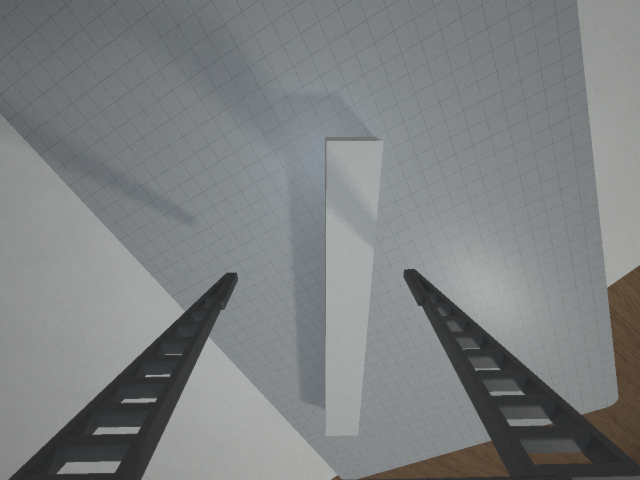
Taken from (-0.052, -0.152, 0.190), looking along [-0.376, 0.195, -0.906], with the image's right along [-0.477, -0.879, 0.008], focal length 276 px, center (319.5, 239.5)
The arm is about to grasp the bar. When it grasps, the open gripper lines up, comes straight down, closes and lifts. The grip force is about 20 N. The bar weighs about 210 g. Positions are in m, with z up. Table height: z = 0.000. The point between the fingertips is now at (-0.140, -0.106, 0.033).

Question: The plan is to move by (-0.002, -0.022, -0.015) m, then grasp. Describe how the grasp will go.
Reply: It's held firmly, and lifts cleanly.
